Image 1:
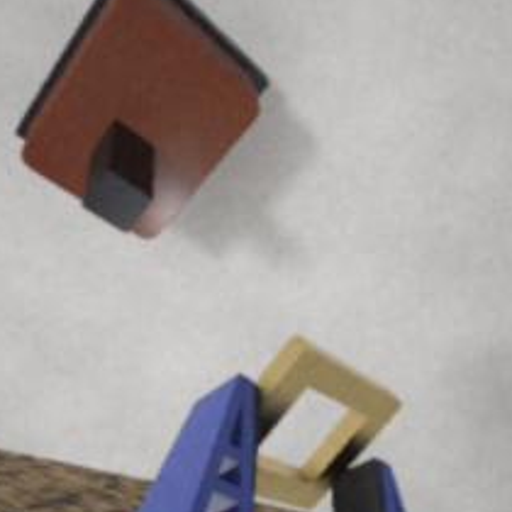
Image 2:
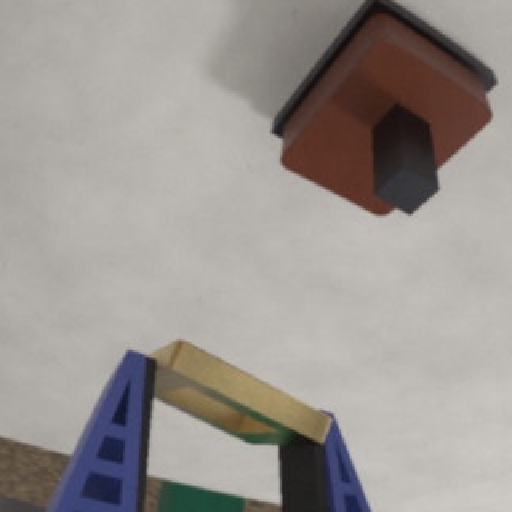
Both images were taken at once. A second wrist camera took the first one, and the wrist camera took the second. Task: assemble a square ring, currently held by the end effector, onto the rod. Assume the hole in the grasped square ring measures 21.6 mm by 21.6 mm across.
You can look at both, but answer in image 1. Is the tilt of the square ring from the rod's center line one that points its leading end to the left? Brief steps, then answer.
Leading end at (297, 423)
10 mm back along its center line: (318, 451)
If it were straight, that would be at (304, 458)
The difference has a component of 12.9 px to the right
At about 4.51 px/mm, that's 12.9 / 4.51 = 2.9 mm
Its tail end leans asin(2.9 / 10) = 17° that way, so its leading end points to the left
Answer: Yes

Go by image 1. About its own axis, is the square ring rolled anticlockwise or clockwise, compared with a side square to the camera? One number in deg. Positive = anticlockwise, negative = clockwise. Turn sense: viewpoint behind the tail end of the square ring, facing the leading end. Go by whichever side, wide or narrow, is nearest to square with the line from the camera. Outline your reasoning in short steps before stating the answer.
Across its leading end, its midline runs from (251, 479) to (347, 363)
Square to the camera, that would run from (233, 469) to (361, 377)
So it's rolled about 22° anticlockwise
Answer: 22

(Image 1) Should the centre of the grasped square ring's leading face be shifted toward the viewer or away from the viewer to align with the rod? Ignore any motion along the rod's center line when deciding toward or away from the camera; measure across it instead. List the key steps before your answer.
Image 1: leading end at (297, 423), rod at (117, 203)
Image 2: leading end at (226, 387), rod at (406, 192)
Let g be the gap along the axis, d the offset away from image 1's camera, and s the offset to the right in image 1
s ≈ 41.9 mm
In image 1 it looks 39.5 mm out along the axis: 0.5 g + 0.84 d - 0.2 s = 39.5
In image 2 it looks 38.5 mm out along the axis: 0.68 g - 0.73 d - 0.05 s = 38.5
Solving: g = 73.8 mm, d = 13.1 mm
Answer: Toward

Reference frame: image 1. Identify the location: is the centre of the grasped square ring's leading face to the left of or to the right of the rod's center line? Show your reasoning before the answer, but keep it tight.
Leading end at (297, 423), rod at (117, 203)
Gap along the axis ≈ 73.8 mm
Pushed straight on, it lands at (262, 243)
Its miss has a component of 142.7 px to the right
Scale that way ≈ 3.4 px/mm
Offset = 142.7 / 3.4 = 42.0 mm
Answer: Right

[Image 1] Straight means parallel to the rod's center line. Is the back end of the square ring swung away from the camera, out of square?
No

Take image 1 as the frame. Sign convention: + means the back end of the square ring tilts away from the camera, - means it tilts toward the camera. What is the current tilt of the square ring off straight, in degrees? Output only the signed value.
-9
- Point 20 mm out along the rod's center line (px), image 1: (112, 242)
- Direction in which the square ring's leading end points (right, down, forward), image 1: [-0.46, -0.57, 0.68]
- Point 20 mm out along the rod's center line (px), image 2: (410, 241)
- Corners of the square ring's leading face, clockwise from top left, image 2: (133, 361), (179, 337), (335, 418), (259, 423)
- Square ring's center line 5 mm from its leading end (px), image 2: (217, 408)
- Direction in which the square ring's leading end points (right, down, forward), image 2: [0.37, -0.88, 0.29]
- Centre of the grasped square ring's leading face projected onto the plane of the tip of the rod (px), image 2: (262, 164)
